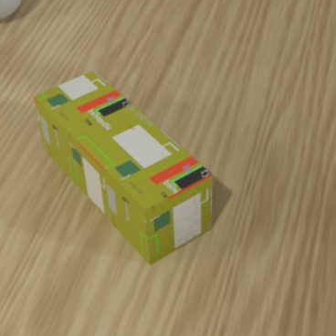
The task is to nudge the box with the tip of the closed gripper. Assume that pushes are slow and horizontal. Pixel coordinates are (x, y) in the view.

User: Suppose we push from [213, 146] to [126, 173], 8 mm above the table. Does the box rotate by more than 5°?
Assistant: No
